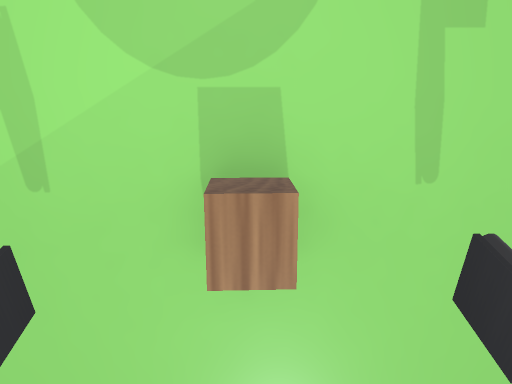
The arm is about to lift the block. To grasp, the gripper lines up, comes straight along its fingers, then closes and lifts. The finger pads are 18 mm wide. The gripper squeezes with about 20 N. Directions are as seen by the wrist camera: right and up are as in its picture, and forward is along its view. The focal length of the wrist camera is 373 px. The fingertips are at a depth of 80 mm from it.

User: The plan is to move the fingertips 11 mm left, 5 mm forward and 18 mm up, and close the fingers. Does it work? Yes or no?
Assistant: Yes
